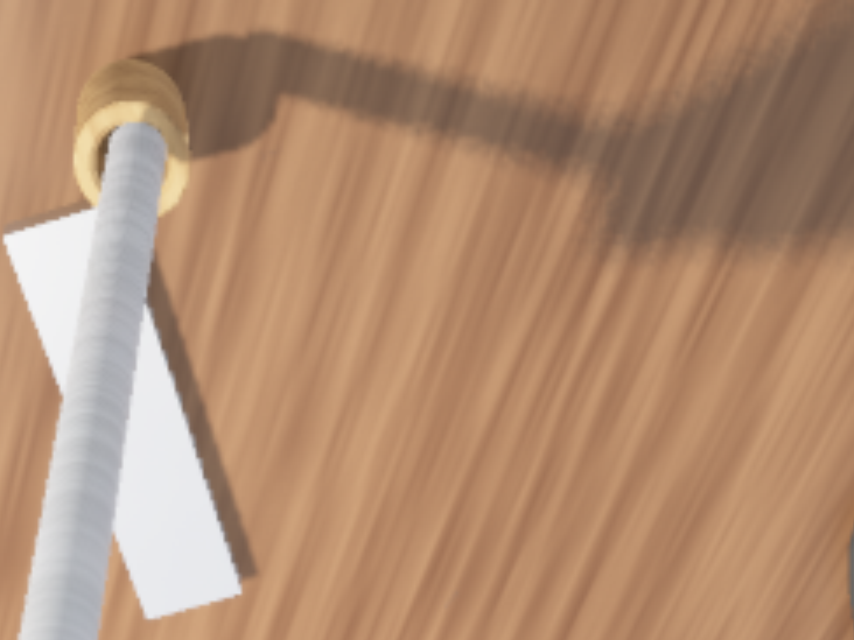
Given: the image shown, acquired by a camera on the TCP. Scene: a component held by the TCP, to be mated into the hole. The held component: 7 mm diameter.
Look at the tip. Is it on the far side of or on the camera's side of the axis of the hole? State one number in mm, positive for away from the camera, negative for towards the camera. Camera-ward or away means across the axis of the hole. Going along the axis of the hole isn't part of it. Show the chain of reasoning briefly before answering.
Tip at (137, 149), hole at (132, 163)
Gap along the axis ≈ 6.2 mm
Pushed straight in, it lands at (137, 134)
Its miss has a component of 29.1 px towards the camera
Scale that way ≈ 8.36 px/mm
Offset = 29.1 / 8.36 = 3.5 mm
=> -3.5

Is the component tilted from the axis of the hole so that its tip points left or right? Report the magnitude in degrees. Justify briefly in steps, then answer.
Tip at (137, 149)
50 mm back along its center line: (95, 410)
If it were straight, that would be at (143, 294)
The difference has a component of 53.1 px left
At about 10.01 px/mm, that's 53.1 / 10.01 = 5.3 mm
Its rear end leans asin(5.3 / 50) = 6° that way, so its tip points right
=> right, 6°

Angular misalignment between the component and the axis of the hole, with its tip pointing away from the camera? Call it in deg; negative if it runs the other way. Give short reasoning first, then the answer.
Tip at (137, 149)
50 mm back along its center line: (95, 410)
If it were straight, that would be at (143, 294)
The difference has a component of 122.9 px away from the camera
At about 9.66 px/mm, that's 122.9 / 9.66 = 12.7 mm
Its rear end leans asin(12.7 / 50) = 15° that way, so its tip points towards the camera
=> -15

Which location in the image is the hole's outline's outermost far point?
(134, 202)

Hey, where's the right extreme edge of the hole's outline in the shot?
(170, 163)

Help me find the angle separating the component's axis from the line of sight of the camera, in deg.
31°
